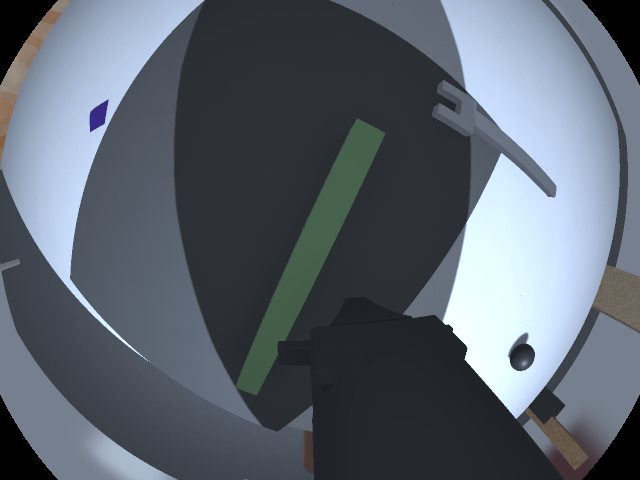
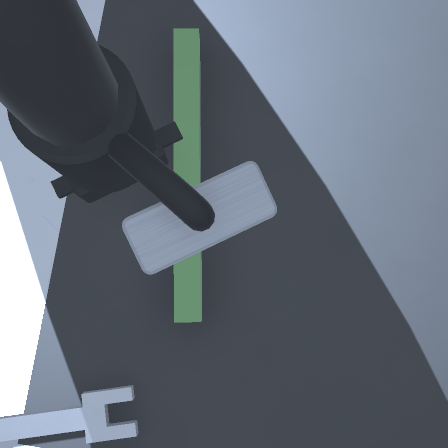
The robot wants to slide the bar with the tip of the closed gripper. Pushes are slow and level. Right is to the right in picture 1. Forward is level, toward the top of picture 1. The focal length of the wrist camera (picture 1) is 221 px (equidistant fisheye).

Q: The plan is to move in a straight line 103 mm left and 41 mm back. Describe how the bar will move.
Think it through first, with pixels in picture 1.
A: The push goes from [354, 306] to [218, 349].
In picture 1, it goes mostly left.
The center of mass is at [295, 282]. Projected to the push's height, it's at [294, 286].
The push's line passes below the center of mass.
Pushing left, below the center of mass, turns it clockwise.
Answer: It slides, and turns clockwise by about 20° (seen from above).
